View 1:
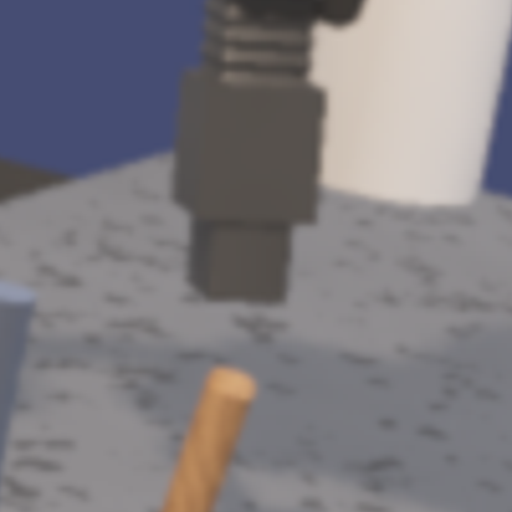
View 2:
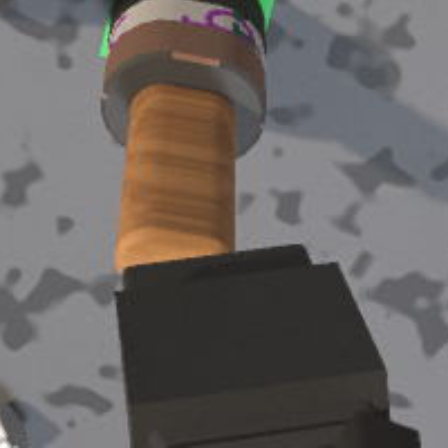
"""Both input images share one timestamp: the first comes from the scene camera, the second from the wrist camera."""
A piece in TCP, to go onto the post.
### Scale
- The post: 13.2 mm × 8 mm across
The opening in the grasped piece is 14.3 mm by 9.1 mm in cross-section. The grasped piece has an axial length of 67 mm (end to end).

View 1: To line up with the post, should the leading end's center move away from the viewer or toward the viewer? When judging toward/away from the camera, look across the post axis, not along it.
toward

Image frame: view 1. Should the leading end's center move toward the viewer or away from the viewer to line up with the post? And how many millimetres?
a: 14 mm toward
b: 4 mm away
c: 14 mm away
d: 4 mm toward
d

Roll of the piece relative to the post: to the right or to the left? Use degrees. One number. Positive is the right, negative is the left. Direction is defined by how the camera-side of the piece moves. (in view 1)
16.6

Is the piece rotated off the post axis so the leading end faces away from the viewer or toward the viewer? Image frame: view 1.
toward

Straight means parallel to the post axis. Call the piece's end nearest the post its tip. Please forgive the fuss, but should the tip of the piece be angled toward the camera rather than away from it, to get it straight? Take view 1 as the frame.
No

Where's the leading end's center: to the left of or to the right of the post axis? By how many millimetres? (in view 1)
4 mm left

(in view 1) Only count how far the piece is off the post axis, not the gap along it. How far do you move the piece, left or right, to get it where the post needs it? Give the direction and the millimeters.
4 mm right

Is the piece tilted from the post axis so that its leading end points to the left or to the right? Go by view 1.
right

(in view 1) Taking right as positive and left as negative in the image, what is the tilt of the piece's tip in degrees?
13.8°
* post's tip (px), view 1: [232, 380]
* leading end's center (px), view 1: [235, 294]
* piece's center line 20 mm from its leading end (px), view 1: [245, 173]
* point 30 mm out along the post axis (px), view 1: [291, 210]
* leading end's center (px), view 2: [219, 316]
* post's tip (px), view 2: [174, 267]
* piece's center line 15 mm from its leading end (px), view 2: [237, 384]
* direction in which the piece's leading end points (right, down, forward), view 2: [-0.14, -0.17, 0.98]
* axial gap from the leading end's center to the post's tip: 13 mm
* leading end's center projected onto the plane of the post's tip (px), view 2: [220, 242]
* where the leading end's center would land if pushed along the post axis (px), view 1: [210, 365]

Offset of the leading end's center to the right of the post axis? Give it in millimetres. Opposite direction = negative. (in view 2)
5

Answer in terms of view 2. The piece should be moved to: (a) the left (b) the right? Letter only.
a
